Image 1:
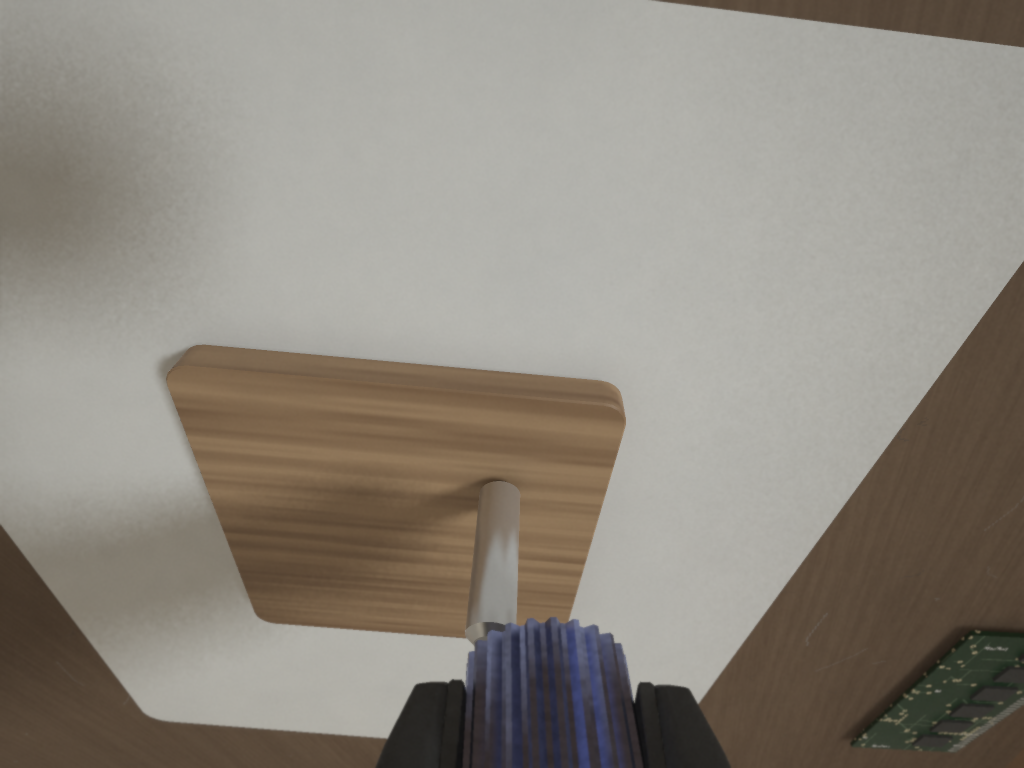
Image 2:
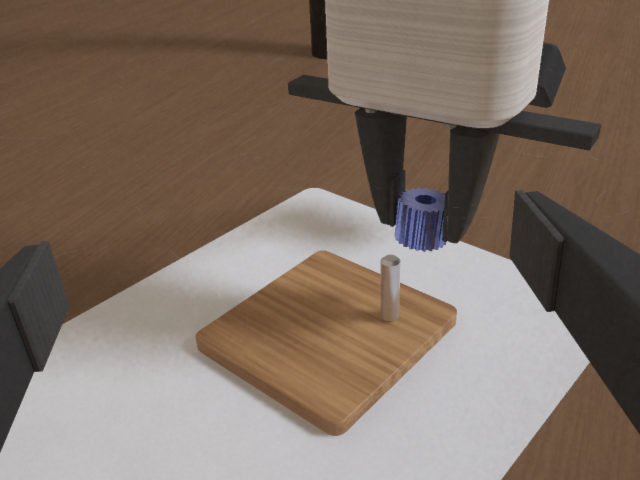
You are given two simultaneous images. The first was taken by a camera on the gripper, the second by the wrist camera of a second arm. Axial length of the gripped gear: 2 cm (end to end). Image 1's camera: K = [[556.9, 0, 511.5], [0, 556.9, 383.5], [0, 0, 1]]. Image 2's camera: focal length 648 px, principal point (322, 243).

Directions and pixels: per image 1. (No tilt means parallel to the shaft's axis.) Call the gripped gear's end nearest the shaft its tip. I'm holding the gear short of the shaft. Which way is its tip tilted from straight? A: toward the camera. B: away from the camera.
B

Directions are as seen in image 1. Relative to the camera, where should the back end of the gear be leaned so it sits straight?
Away from the camera

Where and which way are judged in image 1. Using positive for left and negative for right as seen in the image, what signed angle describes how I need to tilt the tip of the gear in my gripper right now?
-3°

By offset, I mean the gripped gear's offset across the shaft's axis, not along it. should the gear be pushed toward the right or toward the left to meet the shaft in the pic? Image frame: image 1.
toward the left

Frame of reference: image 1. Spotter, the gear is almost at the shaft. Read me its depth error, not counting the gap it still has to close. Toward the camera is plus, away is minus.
+11 mm

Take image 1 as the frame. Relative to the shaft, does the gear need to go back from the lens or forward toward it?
Back from the lens, 11 mm.

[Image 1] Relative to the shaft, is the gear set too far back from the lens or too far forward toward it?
Too far forward toward the lens, 11 mm.
